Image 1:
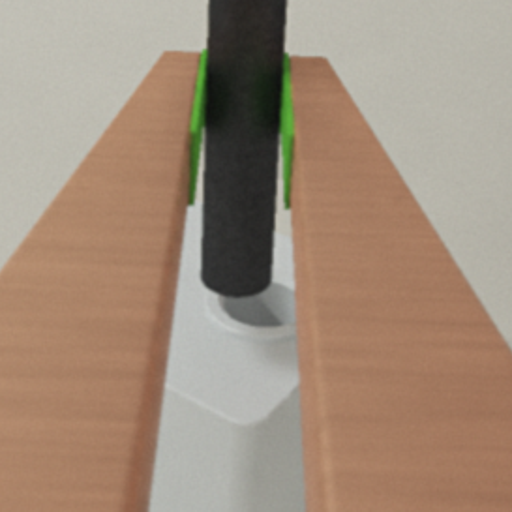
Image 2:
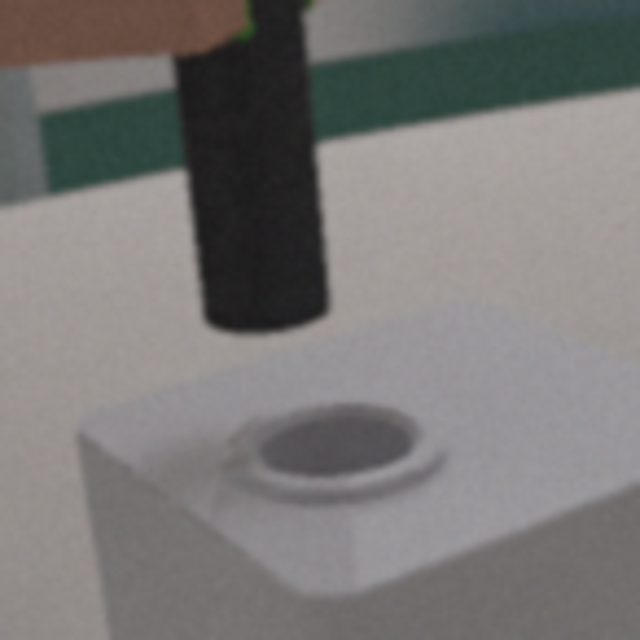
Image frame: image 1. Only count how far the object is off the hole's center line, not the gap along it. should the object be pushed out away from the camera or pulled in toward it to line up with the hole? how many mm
pushed out away from the camera, 9.3 mm
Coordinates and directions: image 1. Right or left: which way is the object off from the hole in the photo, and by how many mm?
Left, 5.4 mm
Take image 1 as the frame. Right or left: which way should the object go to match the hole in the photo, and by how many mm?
Right, 5.4 mm
